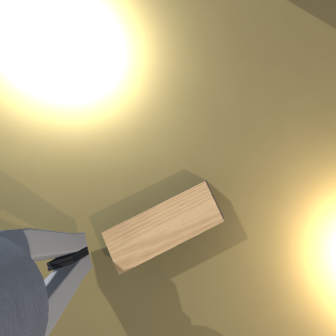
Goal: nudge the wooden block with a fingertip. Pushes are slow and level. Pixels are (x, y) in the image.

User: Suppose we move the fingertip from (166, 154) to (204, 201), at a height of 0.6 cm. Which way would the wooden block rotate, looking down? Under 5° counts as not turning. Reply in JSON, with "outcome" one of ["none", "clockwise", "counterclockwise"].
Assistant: {"outcome": "clockwise"}
